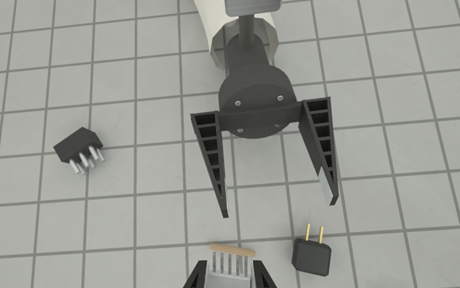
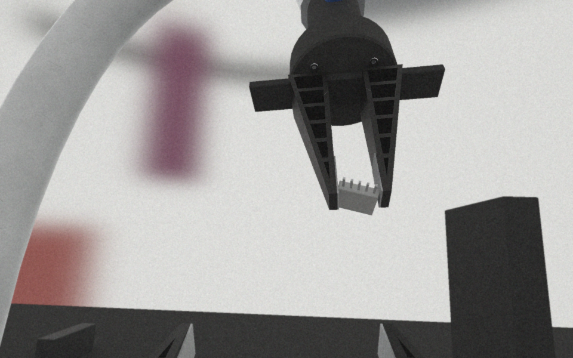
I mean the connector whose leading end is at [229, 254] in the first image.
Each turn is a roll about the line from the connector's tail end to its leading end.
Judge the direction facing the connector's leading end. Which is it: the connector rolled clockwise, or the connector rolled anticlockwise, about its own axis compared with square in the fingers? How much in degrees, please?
clockwise, 17 deg
